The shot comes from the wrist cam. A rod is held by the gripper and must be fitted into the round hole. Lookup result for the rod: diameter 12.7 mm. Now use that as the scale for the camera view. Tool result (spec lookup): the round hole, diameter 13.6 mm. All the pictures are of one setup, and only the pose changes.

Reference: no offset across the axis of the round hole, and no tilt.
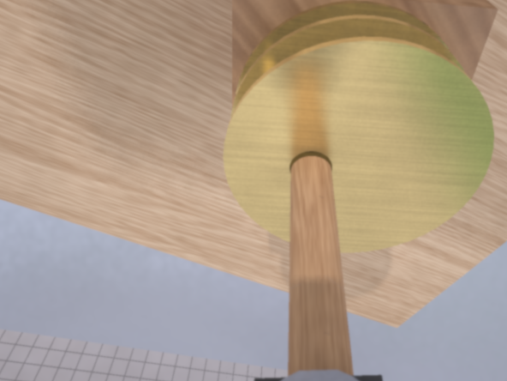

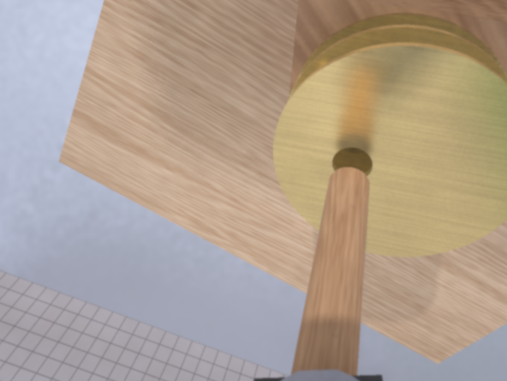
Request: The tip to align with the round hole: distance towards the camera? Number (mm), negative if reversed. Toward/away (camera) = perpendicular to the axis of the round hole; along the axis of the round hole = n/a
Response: -0.1
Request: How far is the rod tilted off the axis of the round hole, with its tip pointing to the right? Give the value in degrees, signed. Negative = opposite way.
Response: 0
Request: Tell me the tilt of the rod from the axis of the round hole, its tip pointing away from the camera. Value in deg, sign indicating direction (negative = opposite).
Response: 0
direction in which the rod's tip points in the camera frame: [0.18, -0.52, 0.84]

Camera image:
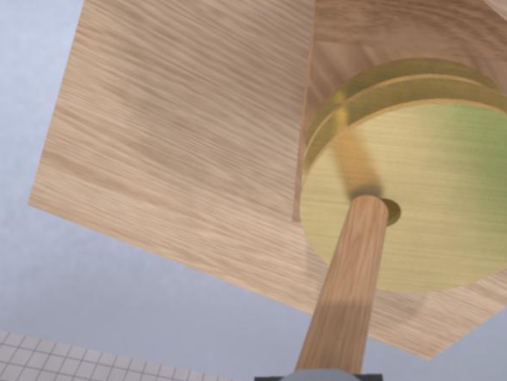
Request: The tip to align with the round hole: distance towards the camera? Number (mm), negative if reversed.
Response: -4.8
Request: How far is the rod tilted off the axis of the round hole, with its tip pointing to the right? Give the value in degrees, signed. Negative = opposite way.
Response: 12
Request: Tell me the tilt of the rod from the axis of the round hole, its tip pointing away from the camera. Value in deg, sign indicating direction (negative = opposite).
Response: 12
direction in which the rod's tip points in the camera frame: [0.28, -0.37, 0.89]

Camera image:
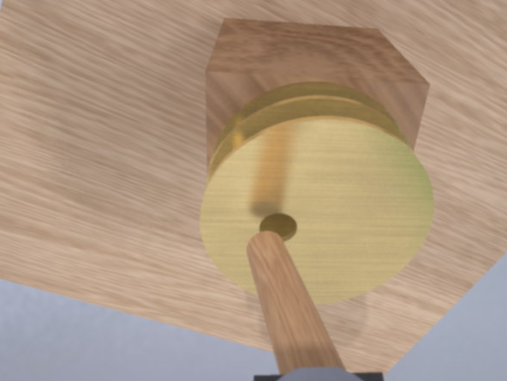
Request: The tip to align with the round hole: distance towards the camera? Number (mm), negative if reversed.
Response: 0.2
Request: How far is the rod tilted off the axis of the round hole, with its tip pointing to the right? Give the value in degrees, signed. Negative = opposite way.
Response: -10
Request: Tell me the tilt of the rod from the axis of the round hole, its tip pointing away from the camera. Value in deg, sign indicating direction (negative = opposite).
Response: 18
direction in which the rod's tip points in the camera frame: [-0.25, -0.16, 0.95]

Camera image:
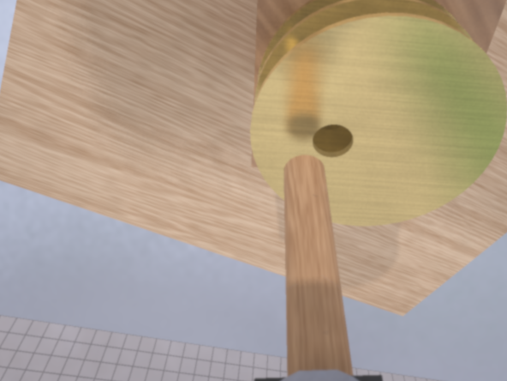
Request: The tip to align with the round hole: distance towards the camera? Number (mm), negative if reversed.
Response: 1.5
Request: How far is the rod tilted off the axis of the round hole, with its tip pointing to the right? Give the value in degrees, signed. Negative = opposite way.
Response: -2
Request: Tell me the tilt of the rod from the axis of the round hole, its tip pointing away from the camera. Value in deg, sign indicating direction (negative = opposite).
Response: -1
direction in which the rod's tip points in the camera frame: [-0.05, -0.58, 0.82]

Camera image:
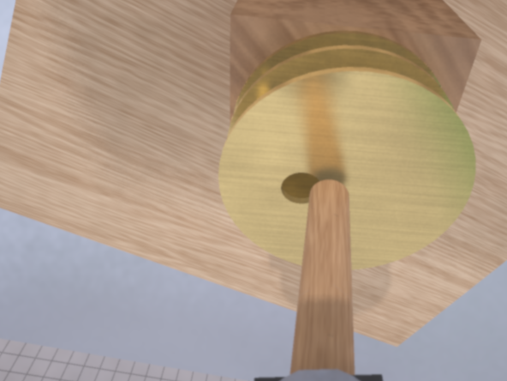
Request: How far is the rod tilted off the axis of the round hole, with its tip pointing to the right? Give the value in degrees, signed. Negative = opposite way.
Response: 4
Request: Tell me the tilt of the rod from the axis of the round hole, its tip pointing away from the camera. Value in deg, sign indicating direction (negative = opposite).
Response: 6
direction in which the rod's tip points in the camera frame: [0.08, -0.45, 0.89]

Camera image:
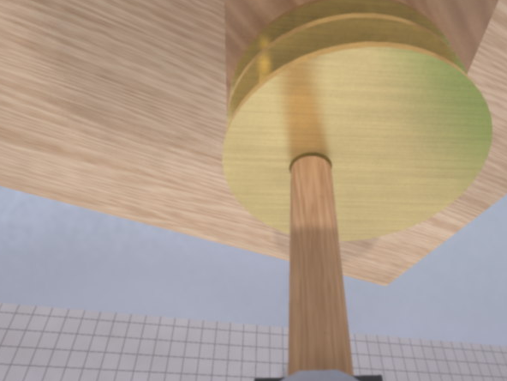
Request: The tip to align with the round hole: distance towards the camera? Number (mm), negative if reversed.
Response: 0.1
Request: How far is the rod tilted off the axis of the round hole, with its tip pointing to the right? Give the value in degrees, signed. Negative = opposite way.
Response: 2
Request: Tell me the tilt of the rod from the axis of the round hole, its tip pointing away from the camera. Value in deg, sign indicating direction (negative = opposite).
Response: 6
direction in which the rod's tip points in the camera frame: [-0.02, -0.57, 0.82]

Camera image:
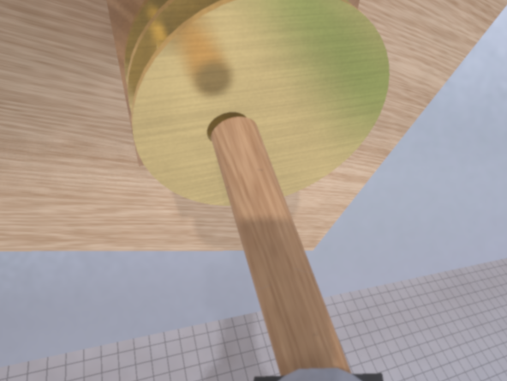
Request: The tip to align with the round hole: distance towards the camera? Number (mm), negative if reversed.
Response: -10.7
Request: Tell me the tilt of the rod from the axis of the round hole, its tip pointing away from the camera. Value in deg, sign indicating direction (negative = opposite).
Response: -10
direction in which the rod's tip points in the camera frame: [-0.35, -0.75, 0.56]
